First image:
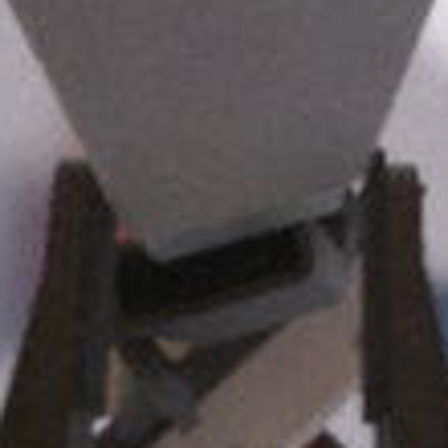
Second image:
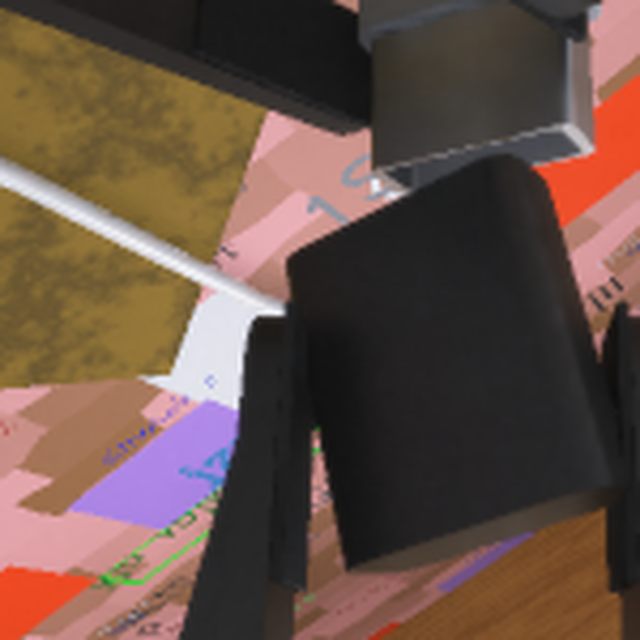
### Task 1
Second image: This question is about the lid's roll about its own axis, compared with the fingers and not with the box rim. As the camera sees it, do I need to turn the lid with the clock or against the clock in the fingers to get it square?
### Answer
with
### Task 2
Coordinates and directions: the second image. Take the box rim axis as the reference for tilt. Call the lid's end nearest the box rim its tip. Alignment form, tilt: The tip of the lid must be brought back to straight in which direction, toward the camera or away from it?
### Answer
The tip must be brought back 6° toward the camera.
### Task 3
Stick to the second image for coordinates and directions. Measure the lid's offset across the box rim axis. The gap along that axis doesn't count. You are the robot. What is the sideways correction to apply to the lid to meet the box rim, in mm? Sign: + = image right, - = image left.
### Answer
+7.5 mm
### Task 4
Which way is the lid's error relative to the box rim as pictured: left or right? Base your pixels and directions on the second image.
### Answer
Left
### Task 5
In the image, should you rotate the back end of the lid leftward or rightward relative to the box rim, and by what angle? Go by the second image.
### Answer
Leftward, 12°
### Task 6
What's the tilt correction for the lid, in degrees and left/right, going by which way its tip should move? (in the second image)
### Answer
12° right
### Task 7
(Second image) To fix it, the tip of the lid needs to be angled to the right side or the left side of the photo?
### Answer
It needs to be angled to the right side.
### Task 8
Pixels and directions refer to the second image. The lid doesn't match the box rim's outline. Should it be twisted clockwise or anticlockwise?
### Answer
clockwise
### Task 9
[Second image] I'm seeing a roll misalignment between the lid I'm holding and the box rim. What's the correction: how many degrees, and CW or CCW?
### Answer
2° CW
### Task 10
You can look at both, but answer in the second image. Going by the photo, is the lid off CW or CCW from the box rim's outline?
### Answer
It's off 2° CCW.
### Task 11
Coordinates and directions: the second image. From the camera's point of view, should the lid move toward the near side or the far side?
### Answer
Toward the far side.
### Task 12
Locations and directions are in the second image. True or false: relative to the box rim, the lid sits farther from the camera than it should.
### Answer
False
